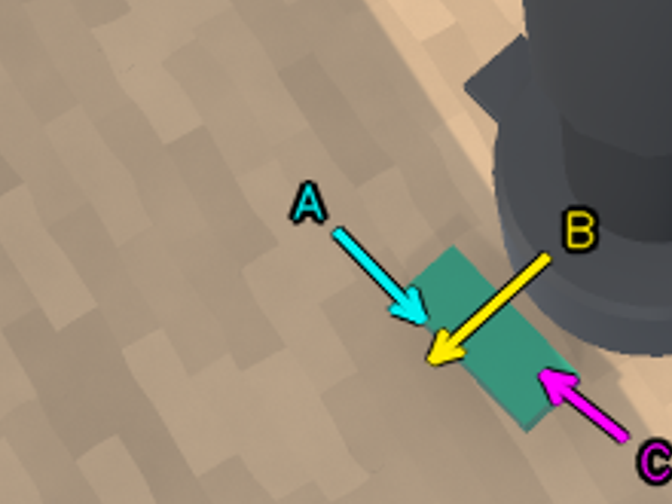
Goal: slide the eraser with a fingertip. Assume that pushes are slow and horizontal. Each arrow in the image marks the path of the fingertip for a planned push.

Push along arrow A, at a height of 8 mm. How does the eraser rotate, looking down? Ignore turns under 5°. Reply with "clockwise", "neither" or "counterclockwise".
counterclockwise
